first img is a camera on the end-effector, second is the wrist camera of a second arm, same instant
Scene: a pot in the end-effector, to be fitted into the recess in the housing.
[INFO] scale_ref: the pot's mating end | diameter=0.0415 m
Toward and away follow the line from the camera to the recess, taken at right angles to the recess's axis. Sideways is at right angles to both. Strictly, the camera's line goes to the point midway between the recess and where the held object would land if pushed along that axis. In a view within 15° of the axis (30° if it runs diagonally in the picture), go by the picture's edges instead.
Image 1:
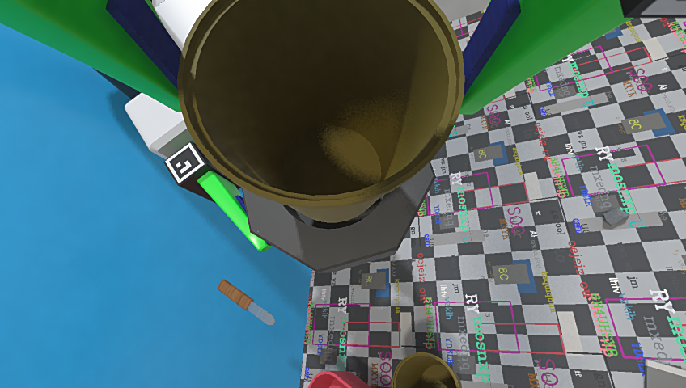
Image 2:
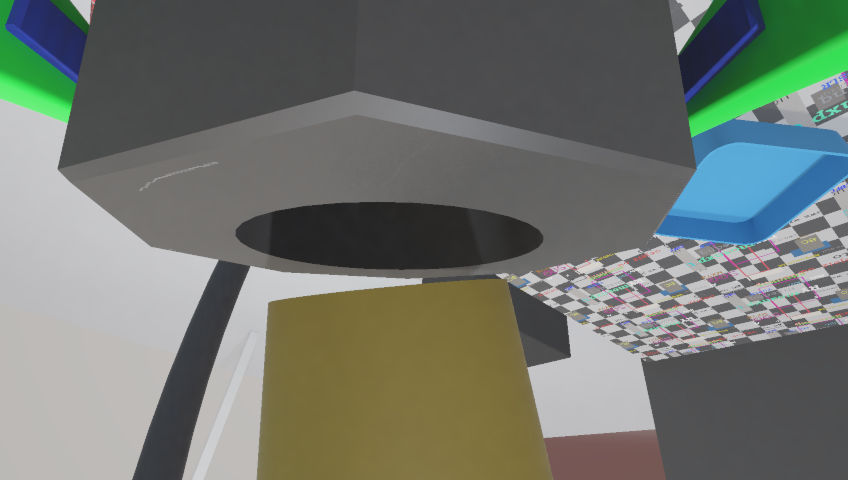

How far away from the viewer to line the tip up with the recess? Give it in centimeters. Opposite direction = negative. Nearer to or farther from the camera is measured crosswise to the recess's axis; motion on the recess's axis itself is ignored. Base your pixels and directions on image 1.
0.37
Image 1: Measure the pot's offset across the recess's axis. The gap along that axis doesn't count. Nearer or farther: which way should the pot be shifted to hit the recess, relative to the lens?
Farther
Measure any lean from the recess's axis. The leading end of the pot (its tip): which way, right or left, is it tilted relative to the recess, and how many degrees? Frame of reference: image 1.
Left, 6°
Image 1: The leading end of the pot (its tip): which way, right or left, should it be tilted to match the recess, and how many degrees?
Right, 6°
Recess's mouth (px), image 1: (330, 170)
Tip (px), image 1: (332, 172)
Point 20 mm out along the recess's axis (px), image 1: (322, 153)
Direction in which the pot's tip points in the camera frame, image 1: [0.00, 0.25, 0.97]
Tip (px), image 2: (391, 291)
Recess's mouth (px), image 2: (393, 247)
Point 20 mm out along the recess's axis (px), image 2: (391, 366)
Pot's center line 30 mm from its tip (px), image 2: (406, 469)
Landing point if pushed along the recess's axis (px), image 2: (391, 251)
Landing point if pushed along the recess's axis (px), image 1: (334, 177)
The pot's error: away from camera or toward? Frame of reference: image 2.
Away from the camera.
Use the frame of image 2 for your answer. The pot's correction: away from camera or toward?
Toward the camera.
